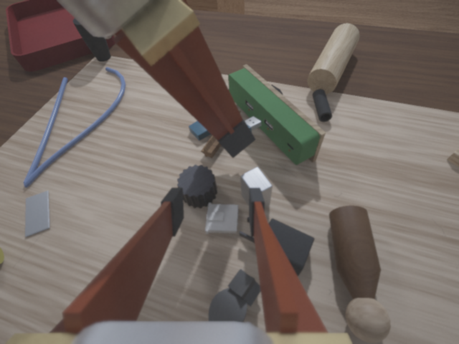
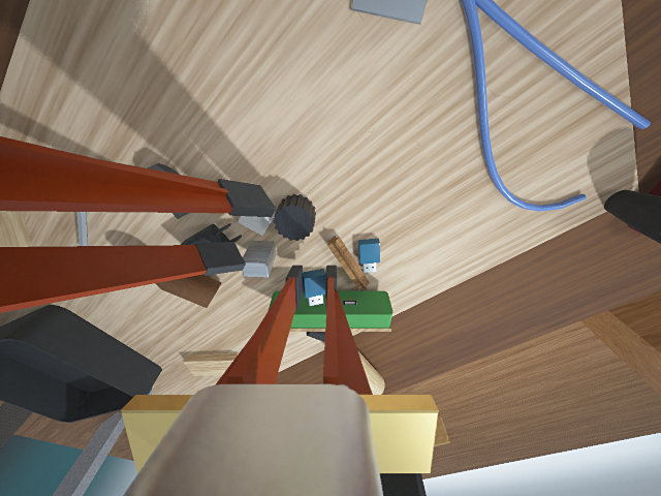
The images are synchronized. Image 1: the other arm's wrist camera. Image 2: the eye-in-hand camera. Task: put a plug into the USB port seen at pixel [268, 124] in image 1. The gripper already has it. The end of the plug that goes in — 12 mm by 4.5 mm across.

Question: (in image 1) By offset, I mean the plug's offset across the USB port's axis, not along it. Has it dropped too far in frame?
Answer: No

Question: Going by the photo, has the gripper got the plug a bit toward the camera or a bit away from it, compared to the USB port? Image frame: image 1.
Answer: A bit toward the camera, 9.3 mm.

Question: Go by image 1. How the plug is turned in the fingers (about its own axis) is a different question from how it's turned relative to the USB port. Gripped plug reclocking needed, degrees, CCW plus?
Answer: -16.3°

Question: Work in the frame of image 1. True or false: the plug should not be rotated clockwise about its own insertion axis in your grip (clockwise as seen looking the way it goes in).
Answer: False

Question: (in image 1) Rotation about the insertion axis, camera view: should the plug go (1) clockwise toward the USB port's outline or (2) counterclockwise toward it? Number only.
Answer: 1
